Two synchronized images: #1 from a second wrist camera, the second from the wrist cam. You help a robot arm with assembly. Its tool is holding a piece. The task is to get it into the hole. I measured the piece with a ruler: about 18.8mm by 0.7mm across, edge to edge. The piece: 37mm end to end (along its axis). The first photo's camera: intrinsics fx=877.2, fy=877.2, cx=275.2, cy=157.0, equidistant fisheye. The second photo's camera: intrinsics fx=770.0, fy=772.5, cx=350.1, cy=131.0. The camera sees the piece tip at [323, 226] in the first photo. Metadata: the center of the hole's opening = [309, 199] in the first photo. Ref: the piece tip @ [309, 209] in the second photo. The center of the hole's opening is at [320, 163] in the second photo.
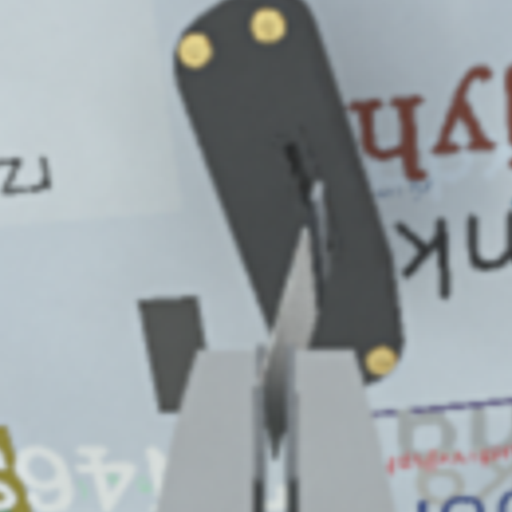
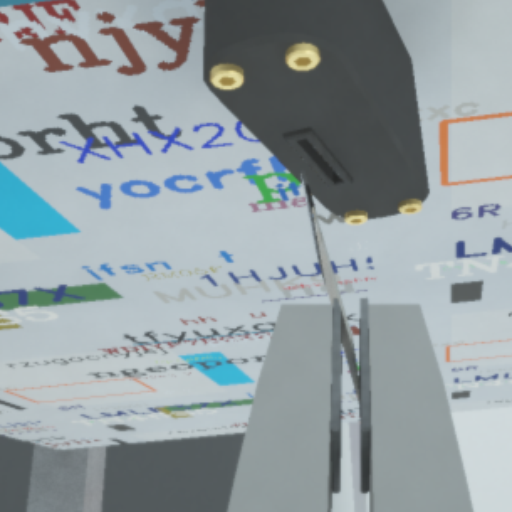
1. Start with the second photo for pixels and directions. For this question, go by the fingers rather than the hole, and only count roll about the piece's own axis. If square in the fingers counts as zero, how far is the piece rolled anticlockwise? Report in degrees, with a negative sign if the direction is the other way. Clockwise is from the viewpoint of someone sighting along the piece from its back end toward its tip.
6

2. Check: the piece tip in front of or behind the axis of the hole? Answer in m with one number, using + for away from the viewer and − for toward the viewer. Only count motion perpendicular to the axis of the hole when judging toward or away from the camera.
-0.0011

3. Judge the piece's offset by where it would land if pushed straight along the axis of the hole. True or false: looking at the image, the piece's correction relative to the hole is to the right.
True

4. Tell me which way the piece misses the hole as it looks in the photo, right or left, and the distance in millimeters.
Left, 2.6 millimeters

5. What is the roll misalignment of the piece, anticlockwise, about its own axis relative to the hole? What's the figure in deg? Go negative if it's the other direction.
-17

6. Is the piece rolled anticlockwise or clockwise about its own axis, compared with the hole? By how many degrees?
17° clockwise

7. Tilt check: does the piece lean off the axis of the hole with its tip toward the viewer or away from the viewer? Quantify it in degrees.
25° away

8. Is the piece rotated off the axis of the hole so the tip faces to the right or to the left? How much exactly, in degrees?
9° left
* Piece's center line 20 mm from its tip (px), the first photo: [296, 323]
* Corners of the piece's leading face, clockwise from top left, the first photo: [317, 181], [321, 182], [329, 267], [324, 267]
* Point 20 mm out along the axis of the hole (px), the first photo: [304, 242]
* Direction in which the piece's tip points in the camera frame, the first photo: [0.23, -0.63, 0.74]
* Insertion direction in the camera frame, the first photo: [0.07, -0.27, 0.96]
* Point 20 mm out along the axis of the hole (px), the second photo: [326, 264]
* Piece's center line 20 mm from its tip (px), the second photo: [332, 290]
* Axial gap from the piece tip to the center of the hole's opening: 0.0098 m
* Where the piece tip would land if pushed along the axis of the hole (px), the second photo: [306, 161]
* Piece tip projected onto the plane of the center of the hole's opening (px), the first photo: [324, 206]

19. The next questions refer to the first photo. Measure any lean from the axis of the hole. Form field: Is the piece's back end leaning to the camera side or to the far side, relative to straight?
The back end leans 25° to the far side.

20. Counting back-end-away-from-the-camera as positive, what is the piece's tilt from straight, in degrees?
25 degrees
